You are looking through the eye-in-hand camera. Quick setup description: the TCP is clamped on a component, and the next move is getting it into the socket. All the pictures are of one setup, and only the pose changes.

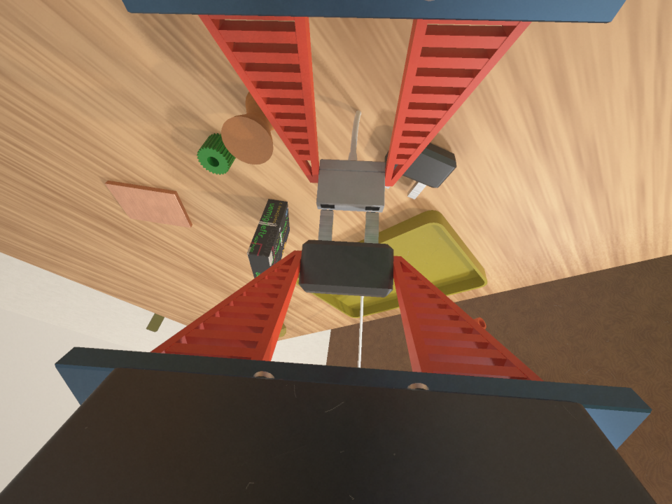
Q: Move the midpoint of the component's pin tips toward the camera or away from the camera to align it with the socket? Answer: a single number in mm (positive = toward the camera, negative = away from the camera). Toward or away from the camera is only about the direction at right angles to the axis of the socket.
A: 0.0
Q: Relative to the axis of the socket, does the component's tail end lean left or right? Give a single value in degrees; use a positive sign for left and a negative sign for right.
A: 0
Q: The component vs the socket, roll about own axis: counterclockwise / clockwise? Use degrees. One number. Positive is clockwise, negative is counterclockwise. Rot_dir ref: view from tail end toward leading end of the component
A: 0
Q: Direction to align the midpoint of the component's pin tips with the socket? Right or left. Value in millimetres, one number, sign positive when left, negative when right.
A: 0.0
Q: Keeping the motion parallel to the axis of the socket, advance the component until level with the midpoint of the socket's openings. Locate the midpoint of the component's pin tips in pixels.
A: (349, 207)
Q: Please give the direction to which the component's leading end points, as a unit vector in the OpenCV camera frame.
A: [0.06, -0.97, 0.24]
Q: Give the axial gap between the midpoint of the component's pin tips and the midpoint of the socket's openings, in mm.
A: 2.4

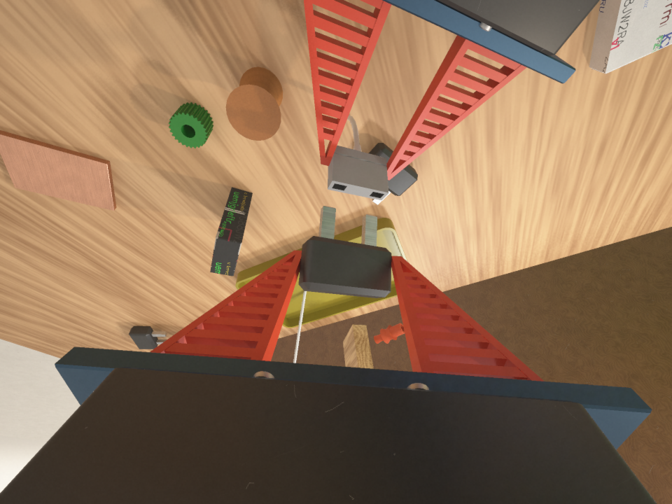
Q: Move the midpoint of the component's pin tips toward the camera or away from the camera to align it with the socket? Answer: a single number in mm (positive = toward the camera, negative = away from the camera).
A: -8.5
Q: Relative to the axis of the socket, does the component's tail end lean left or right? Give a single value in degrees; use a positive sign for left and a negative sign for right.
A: +4
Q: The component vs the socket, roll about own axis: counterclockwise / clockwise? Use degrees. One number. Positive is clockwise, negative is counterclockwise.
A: +1
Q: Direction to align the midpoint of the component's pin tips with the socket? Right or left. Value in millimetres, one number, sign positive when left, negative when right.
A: -4.7
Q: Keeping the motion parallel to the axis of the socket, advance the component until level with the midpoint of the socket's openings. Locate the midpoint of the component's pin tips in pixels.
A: (349, 182)
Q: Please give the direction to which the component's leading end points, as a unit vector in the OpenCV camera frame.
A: [0.06, -0.97, 0.24]
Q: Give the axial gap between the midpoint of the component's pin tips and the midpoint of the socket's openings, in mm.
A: 17.2

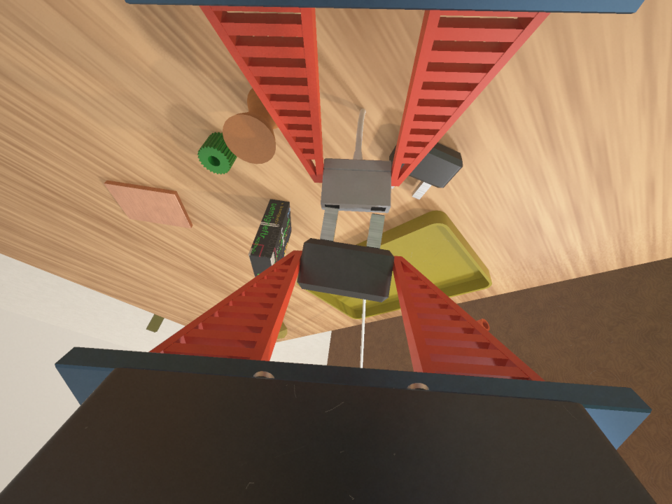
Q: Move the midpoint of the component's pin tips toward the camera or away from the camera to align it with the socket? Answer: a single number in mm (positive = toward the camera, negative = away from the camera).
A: -0.1
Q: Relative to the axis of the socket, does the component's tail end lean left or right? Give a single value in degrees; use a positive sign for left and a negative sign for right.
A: +6
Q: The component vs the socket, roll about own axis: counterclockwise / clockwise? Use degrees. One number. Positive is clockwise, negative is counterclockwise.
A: 0
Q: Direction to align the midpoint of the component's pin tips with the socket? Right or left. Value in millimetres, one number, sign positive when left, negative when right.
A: 0.0
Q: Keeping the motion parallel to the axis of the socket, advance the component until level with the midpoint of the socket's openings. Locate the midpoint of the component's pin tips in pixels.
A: (355, 207)
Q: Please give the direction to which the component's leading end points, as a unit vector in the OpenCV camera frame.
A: [0.16, -0.98, 0.08]
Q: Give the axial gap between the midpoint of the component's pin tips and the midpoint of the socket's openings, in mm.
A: 1.8

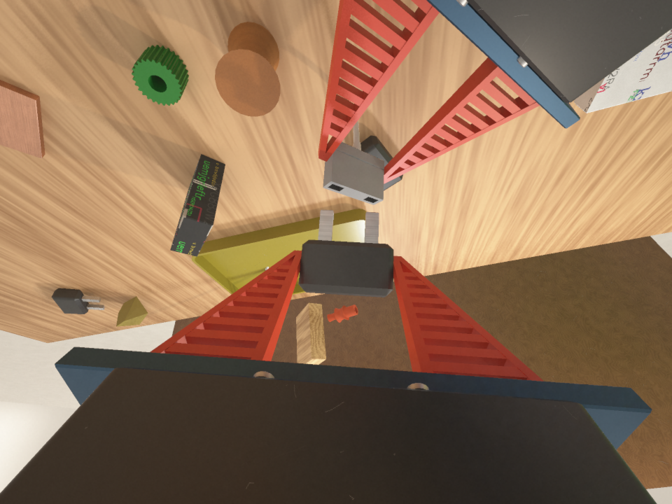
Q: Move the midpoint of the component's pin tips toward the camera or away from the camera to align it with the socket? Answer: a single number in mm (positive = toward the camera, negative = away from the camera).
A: -4.2
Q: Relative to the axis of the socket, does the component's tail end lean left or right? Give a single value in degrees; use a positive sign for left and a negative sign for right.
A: 0
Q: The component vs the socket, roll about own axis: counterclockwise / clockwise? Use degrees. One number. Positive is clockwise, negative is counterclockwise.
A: -33
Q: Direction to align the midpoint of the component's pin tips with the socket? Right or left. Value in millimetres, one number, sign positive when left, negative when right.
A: -1.7
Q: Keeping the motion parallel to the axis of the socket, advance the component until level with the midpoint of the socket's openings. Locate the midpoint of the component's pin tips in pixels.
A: (350, 190)
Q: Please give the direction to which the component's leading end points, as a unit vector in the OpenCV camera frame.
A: [0.06, -0.97, 0.24]
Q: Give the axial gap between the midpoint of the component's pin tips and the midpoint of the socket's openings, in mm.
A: 11.7

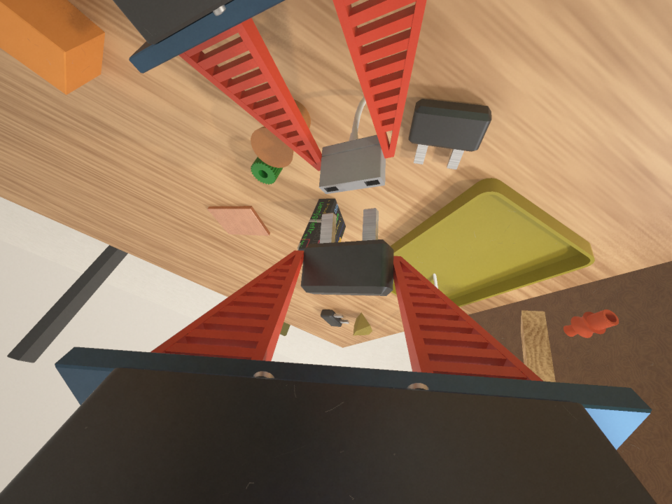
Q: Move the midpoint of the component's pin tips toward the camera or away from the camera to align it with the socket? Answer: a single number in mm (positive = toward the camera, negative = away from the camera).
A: 0.0
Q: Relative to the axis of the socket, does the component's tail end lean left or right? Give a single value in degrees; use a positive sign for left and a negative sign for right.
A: 0
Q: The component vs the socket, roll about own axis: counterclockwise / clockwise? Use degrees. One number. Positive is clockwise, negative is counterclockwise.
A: 0
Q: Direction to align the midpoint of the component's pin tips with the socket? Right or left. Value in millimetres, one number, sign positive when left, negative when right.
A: -0.1
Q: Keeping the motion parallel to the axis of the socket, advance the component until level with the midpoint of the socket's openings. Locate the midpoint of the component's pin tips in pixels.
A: (351, 186)
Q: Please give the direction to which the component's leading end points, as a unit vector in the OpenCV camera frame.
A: [0.06, -0.97, 0.24]
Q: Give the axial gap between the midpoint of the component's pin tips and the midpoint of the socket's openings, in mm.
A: 13.9
